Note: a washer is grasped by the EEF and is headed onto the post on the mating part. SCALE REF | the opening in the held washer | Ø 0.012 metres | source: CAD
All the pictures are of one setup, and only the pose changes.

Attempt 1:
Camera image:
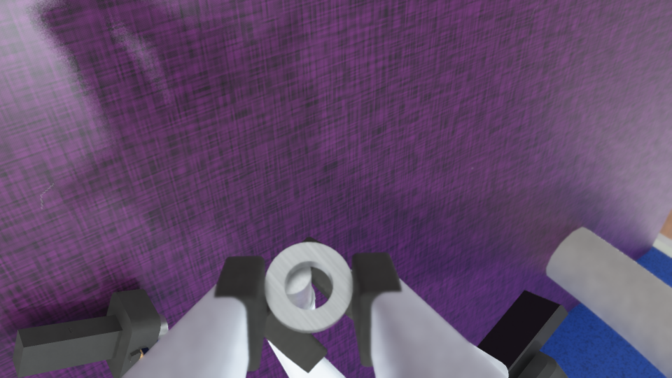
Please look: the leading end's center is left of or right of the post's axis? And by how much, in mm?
right, 5.1 mm
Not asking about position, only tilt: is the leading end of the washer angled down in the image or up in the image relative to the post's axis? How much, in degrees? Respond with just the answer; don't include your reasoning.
0°
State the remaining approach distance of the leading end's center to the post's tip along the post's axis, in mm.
Can't tell exactly from nearly end-on: about 0 to 14 mm. A look from the side would settle it.

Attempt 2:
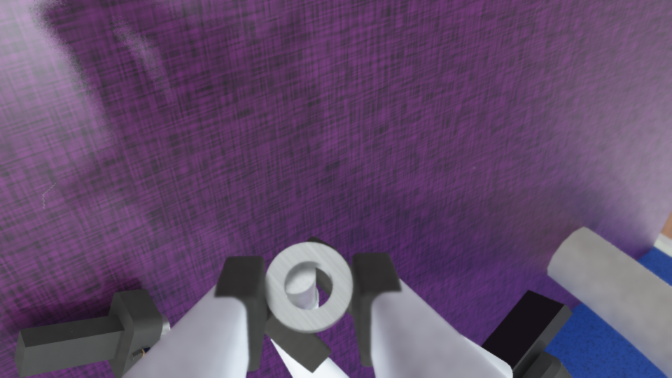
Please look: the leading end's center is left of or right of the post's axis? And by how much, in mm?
right, 3.9 mm
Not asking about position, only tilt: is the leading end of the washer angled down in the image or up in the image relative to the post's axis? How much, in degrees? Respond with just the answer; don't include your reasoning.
0°
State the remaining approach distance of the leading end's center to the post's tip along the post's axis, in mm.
Can't tell exactly from nearly end-on: about 0 to 13 mm. A look from the side would settle it.

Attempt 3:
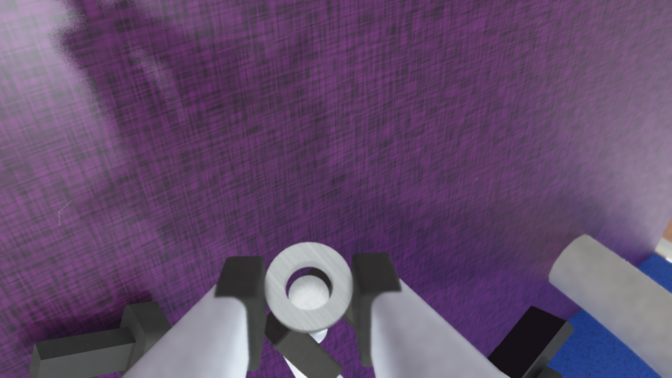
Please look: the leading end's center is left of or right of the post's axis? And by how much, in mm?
right, 0.2 mm
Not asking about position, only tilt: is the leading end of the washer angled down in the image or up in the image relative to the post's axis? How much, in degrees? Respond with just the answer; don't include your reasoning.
0°
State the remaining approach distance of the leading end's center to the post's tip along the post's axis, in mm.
Can't tell exactly from nearly end-on: about 6 to 23 mm. A look from the side would settle it.

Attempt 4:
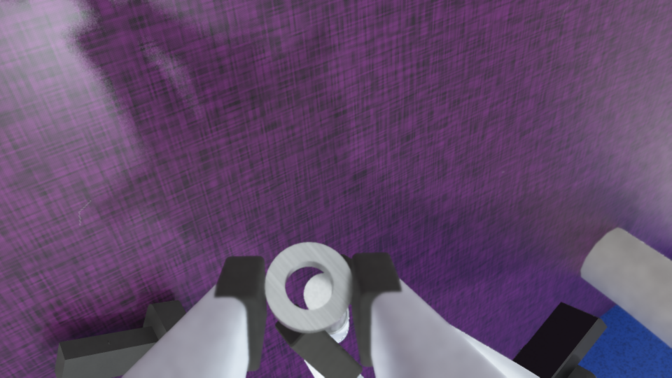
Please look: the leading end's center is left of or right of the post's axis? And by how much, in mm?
left, 4.0 mm
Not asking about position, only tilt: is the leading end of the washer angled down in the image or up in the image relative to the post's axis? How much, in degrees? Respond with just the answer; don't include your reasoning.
0°
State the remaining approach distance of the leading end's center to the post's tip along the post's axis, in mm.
Can't tell exactly from nearly end-on: about 1 to 17 mm. A look from the side would settle it.

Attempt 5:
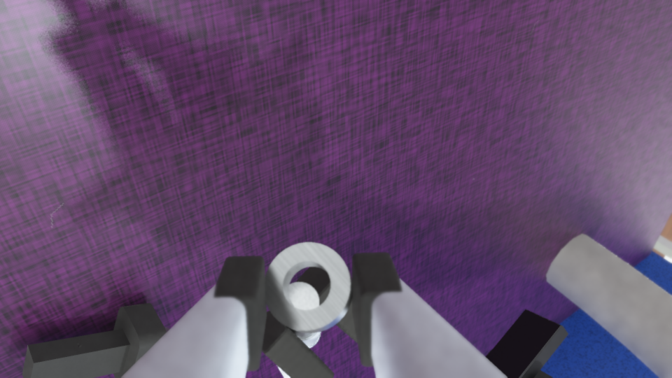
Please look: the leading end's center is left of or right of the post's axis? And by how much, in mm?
right, 3.4 mm
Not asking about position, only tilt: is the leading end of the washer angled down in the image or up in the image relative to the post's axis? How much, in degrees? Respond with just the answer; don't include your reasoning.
0°
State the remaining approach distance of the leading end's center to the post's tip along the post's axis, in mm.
Can't tell exactly from nearly end-on: about 6 to 22 mm. A look from the side would settle it.

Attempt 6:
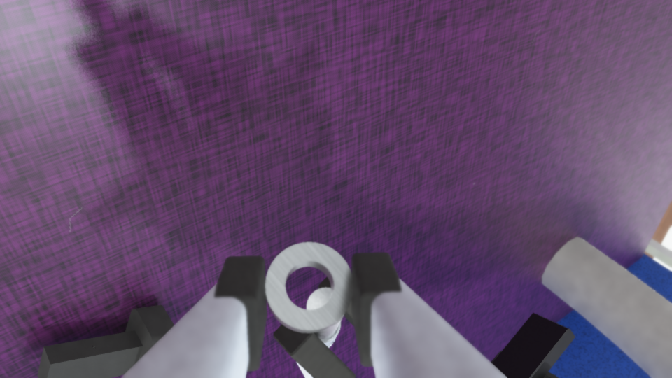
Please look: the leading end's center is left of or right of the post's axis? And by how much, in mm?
left, 5.2 mm
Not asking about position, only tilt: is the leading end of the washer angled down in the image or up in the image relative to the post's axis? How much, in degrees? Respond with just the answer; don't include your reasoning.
0°
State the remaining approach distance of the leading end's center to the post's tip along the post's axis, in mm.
Can't tell exactly from nearly end-on: about 13 to 30 mm. A look from the side would settle it.

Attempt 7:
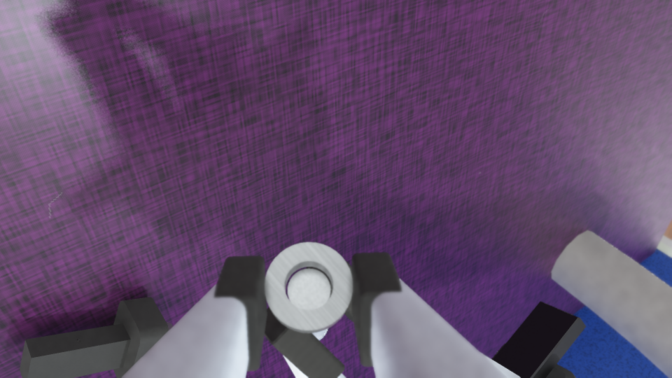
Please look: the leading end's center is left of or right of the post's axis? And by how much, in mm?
0.0 mm
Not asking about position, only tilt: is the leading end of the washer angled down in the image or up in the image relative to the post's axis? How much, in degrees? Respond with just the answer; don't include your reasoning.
0°
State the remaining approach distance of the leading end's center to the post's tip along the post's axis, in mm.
Can't tell exactly from nearly end-on: about 0 to 12 mm. A look from the side would settle it.

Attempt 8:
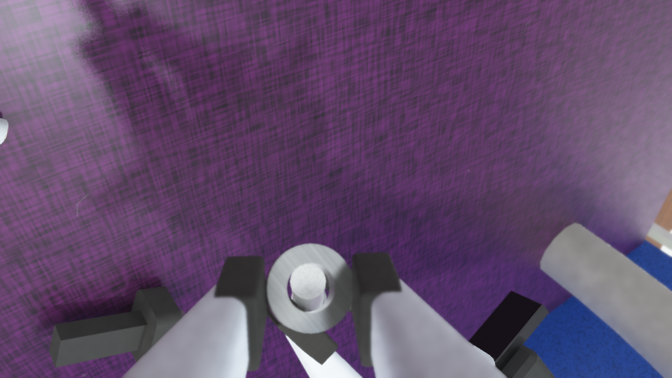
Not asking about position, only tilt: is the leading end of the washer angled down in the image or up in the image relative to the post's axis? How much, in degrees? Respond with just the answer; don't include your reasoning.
up, 8°
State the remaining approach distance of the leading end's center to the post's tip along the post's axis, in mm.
Can't tell exactly from nearly end-on: about 26 to 44 mm. A look from the side would settle it.
